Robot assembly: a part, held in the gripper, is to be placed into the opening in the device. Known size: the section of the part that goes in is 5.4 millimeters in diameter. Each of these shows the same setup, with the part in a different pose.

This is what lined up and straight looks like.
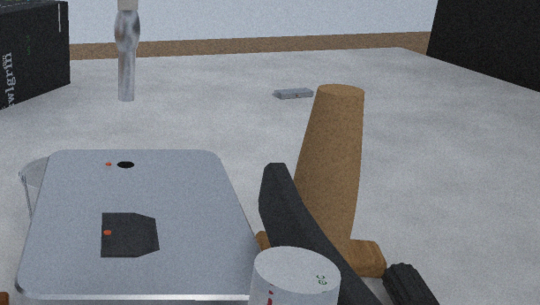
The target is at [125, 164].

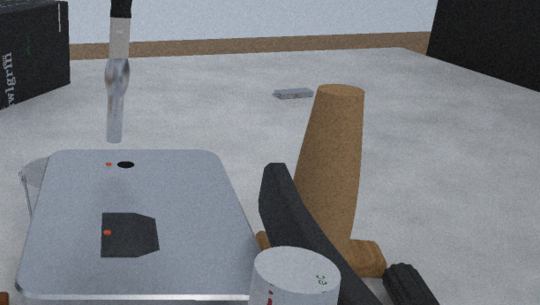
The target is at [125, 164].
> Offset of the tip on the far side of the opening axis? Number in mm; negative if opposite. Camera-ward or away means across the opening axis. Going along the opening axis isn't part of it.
-0.7
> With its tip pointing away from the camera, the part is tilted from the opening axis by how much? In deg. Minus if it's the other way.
+1

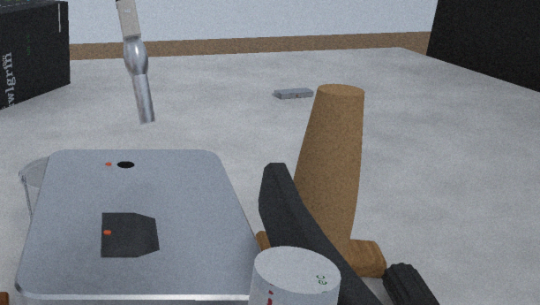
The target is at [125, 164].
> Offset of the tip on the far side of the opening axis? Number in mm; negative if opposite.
+2.4
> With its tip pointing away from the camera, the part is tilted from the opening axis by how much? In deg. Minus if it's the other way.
-25

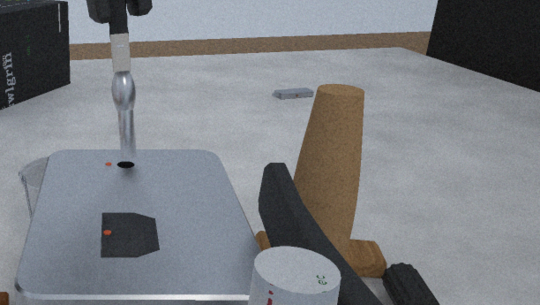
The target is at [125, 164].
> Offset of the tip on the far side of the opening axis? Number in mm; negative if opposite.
+0.3
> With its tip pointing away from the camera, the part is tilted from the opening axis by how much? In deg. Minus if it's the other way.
-20

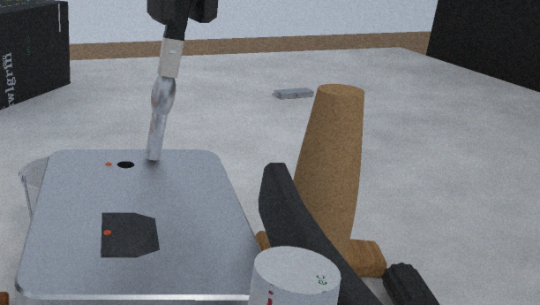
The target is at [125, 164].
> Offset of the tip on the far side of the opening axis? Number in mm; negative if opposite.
+4.4
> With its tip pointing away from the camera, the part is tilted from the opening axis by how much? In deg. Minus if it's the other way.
-9

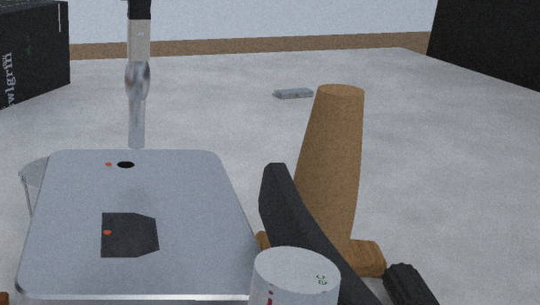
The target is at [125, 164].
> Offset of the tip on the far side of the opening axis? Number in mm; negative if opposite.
-6.3
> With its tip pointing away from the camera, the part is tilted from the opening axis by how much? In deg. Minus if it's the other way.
0

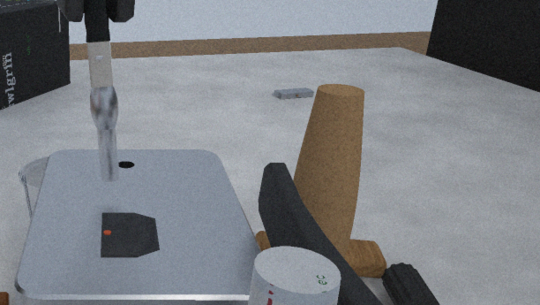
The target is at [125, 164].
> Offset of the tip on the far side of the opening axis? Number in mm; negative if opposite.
-23.8
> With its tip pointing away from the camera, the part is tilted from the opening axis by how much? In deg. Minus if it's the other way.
-2

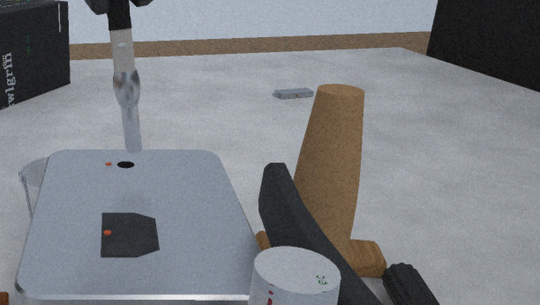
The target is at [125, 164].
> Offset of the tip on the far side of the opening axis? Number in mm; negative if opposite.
-9.9
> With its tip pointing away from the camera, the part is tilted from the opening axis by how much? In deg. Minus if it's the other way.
+10
